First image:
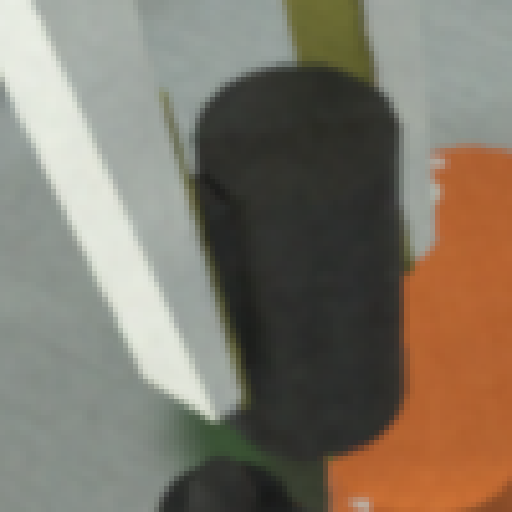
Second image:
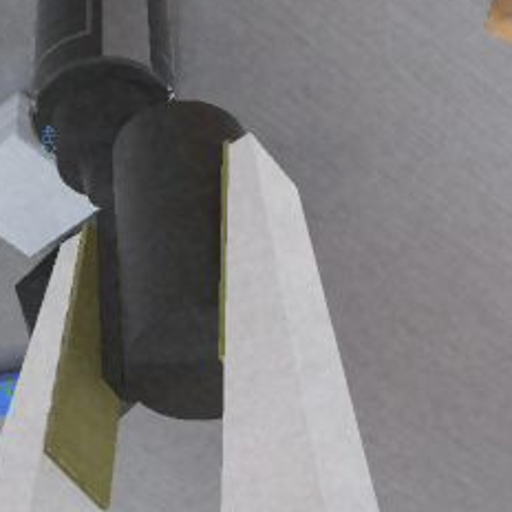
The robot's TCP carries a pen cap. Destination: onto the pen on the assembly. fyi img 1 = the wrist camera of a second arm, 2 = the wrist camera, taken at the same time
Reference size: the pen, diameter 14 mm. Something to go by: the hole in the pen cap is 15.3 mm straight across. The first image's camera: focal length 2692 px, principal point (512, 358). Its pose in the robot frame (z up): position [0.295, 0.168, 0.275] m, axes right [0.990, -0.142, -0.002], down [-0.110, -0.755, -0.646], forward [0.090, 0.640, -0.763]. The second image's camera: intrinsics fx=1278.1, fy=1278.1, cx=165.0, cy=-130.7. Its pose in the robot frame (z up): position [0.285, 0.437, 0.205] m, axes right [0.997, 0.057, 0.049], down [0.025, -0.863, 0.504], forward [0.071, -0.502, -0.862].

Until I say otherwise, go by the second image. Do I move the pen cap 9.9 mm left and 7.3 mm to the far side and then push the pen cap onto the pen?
Yes. It's already straight, so go ahead.
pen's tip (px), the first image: (218, 473)
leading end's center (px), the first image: (312, 390)
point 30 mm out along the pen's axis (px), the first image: (187, 245)
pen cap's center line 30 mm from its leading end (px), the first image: (298, 154)
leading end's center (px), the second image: (180, 152)
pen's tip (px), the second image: (104, 196)
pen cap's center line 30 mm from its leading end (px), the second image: (203, 346)
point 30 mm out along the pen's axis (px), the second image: (106, 397)
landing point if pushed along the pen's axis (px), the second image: (180, 150)
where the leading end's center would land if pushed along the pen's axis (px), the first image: (313, 393)
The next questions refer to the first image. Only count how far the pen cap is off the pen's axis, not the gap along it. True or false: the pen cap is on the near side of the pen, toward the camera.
False
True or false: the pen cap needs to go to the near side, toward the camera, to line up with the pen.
True
